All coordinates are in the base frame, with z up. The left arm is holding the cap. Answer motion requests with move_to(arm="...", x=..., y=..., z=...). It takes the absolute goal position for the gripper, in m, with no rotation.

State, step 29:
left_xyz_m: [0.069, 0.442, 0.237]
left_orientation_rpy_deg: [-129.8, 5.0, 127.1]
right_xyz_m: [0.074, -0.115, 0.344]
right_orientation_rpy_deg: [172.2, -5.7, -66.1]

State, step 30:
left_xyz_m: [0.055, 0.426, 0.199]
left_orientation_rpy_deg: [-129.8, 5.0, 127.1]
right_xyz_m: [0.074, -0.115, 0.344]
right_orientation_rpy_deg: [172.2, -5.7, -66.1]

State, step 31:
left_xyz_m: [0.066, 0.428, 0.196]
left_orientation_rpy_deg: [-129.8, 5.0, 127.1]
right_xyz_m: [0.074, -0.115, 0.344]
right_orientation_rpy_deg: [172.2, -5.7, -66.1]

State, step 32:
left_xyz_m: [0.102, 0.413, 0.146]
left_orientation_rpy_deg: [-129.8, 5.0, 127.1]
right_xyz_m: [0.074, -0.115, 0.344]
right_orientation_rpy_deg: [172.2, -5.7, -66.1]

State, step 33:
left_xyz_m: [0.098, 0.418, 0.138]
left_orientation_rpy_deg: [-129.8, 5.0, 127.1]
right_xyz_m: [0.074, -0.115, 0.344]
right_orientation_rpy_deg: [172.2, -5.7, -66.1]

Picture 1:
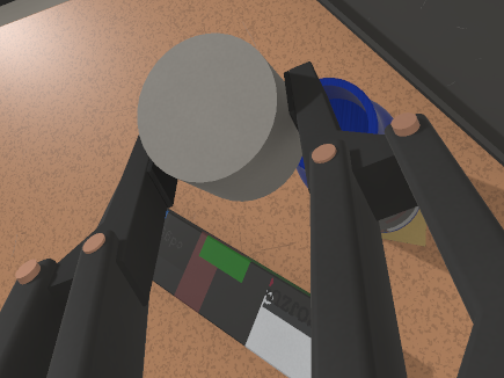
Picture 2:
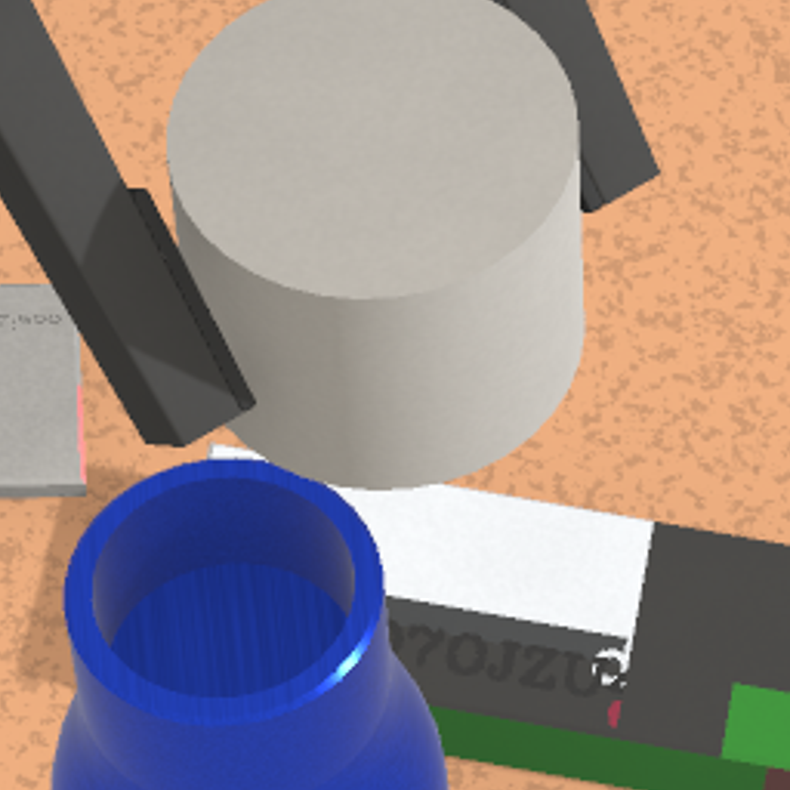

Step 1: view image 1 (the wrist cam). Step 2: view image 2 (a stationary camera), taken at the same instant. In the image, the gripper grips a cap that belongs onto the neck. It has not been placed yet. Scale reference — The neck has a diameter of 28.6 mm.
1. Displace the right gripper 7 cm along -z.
move_to(arm="right", x=0.074, y=-0.115, z=0.274)

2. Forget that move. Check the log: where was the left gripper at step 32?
[0.102, 0.413, 0.146]
